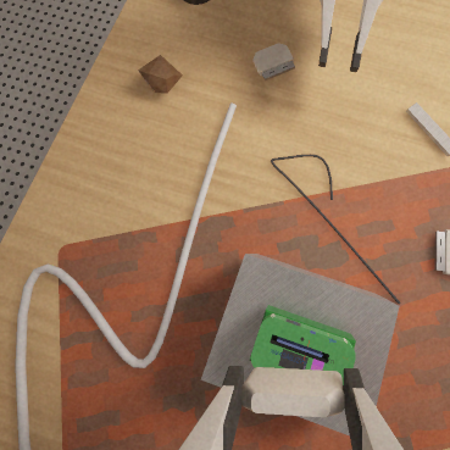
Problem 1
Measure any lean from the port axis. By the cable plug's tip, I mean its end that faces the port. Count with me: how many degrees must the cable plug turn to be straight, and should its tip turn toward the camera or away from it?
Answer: 2 degrees, toward the camera.
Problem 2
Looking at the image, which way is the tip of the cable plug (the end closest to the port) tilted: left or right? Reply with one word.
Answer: right
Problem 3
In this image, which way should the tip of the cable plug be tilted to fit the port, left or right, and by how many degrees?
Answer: Left, 5 degrees
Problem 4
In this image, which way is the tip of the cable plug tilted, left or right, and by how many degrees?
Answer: Right, 5 degrees
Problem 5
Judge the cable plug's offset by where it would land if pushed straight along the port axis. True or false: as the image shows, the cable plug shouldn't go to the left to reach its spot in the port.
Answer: True
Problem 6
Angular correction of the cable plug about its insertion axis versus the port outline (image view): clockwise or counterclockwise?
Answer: clockwise
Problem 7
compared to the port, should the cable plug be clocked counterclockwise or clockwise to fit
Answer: clockwise
